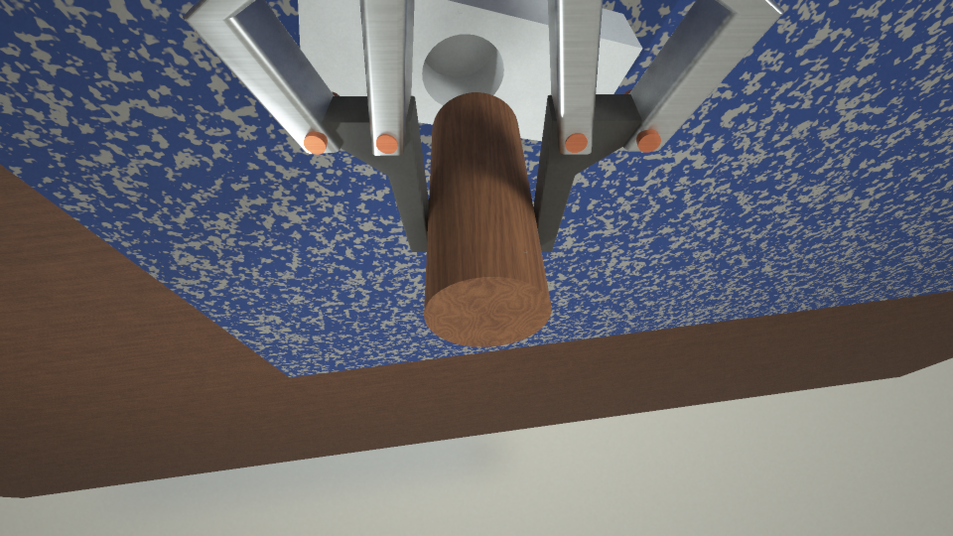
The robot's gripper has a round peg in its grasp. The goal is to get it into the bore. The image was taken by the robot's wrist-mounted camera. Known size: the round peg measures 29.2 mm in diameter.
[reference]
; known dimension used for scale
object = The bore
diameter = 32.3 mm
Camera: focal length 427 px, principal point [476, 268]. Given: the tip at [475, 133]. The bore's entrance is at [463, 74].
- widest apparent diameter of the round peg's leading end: 86 px
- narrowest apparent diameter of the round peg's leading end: 75 px
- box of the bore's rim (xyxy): [422, 34, 504, 109]
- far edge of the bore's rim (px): [469, 108]
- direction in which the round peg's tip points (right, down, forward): [-0.04, -0.77, 0.63]
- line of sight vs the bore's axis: 34.7°
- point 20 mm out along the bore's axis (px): [469, 108]
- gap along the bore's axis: 38.0 mm
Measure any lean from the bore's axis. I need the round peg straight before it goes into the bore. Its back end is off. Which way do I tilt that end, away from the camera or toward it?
Away from the camera.
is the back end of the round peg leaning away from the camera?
no
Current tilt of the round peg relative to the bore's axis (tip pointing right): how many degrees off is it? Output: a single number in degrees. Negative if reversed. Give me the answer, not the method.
3.7
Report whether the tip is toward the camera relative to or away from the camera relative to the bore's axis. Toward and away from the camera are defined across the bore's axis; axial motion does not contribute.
toward
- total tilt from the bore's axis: 9.3°
